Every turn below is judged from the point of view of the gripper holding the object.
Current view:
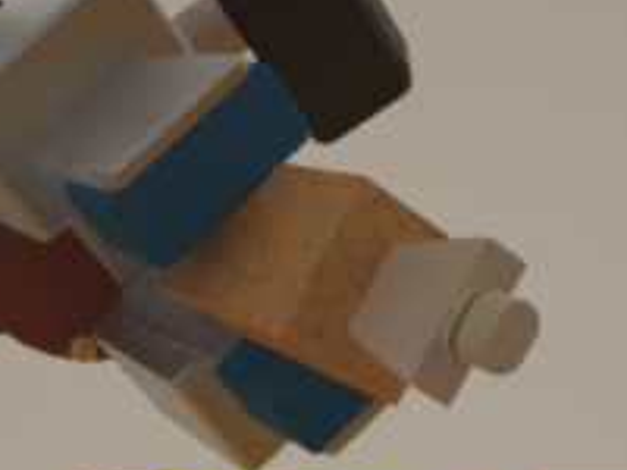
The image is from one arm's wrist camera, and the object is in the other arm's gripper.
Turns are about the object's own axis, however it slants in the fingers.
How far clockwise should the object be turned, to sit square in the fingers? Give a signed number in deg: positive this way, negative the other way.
-20
